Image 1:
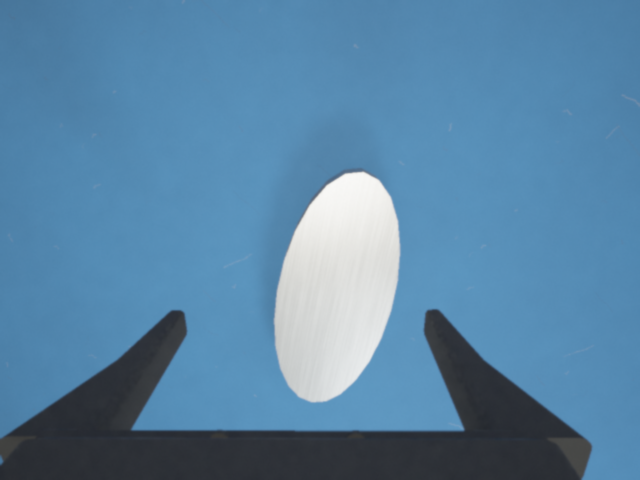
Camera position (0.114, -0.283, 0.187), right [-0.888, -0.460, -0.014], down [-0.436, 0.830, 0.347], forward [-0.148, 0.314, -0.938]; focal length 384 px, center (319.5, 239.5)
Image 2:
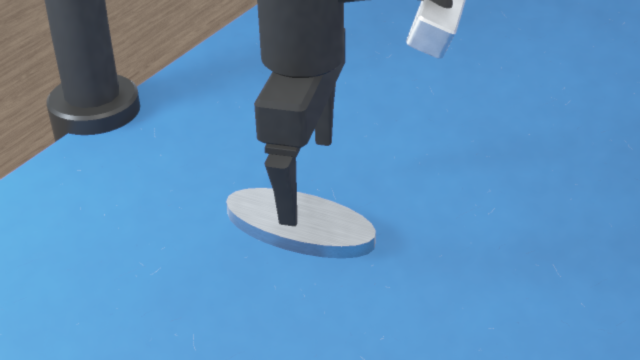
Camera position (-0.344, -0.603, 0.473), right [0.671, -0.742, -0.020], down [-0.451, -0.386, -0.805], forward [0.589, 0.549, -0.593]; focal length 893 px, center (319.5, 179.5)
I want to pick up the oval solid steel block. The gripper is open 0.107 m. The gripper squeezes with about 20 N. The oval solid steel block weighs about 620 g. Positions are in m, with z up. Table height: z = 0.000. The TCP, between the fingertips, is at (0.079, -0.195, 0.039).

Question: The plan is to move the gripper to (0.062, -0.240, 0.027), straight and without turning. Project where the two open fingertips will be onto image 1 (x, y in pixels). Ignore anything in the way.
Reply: (264, 246) and (504, 244)

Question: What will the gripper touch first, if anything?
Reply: Nothing

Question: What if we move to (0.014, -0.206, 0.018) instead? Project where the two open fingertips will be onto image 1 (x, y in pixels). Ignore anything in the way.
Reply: (323, 334) and (532, 333)

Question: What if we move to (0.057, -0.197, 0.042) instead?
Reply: (230, 341) and (469, 341)

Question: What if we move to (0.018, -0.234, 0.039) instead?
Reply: (346, 309) and (591, 308)

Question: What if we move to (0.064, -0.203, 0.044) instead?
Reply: (220, 328) and (467, 328)
